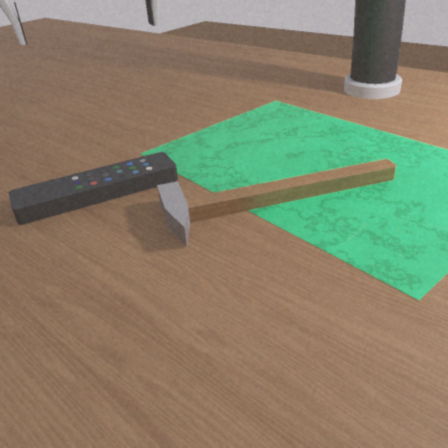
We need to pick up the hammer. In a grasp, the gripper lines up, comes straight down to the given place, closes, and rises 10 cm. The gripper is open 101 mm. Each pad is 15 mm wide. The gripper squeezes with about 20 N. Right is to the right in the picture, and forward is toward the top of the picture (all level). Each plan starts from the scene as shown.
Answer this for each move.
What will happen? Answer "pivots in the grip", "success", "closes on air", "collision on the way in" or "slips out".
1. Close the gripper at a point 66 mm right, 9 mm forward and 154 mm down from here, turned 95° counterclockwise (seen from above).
closes on air
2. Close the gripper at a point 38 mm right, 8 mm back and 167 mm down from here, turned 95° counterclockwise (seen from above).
collision on the way in
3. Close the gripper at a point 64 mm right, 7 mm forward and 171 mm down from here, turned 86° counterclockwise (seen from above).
success
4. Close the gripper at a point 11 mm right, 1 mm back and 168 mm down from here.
success
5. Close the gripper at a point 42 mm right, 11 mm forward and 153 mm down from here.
closes on air
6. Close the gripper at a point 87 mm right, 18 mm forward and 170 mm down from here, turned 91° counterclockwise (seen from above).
success
